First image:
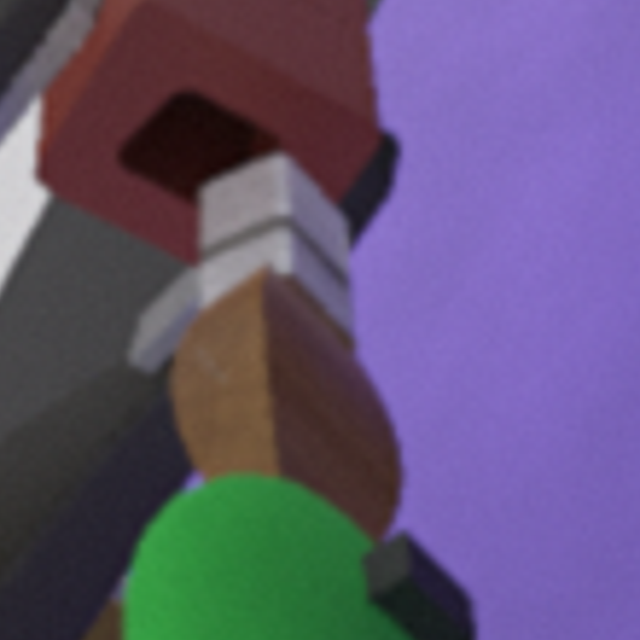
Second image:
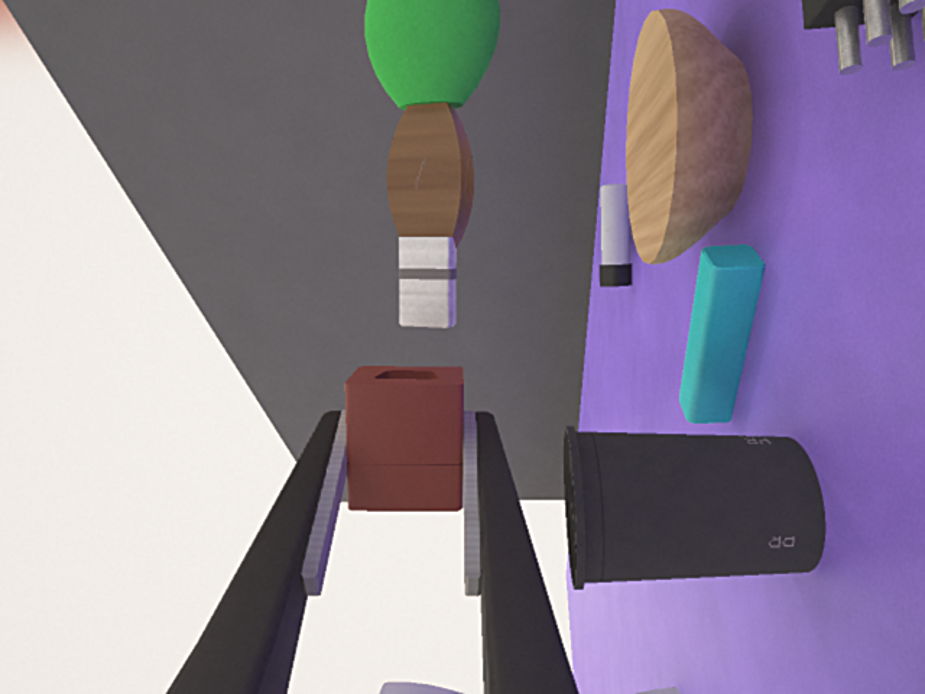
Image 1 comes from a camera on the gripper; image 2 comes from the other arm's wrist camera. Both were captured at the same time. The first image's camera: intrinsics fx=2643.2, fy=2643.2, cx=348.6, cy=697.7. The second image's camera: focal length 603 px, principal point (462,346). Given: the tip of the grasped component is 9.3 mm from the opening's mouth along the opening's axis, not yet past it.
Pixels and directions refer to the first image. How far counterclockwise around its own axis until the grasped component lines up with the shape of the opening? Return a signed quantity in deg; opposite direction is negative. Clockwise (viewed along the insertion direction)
20
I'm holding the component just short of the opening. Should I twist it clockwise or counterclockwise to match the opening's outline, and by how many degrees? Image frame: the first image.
Counterclockwise, 20 degrees.
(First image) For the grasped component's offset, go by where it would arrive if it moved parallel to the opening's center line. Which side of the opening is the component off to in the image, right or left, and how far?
Right, 5 mm
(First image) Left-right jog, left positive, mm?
5 mm
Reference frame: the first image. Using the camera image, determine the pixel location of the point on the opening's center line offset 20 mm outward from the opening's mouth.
(207,294)
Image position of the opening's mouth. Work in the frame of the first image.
(207,155)
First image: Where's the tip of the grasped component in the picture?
(279,213)
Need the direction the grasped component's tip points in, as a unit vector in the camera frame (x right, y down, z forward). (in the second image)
[-0.01, 0.99, 0.15]
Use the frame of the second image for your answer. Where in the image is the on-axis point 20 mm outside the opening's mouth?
(407,270)
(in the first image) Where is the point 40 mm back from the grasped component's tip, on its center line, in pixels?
(294,539)
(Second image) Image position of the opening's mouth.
(407,374)
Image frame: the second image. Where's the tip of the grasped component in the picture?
(431,325)
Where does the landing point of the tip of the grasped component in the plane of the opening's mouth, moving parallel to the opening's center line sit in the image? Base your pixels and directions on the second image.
(431,371)
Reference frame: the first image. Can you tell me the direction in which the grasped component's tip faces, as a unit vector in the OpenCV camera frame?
[-0.04, -0.64, 0.76]
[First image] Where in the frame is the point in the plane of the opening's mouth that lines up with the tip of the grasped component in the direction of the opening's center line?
(276,152)
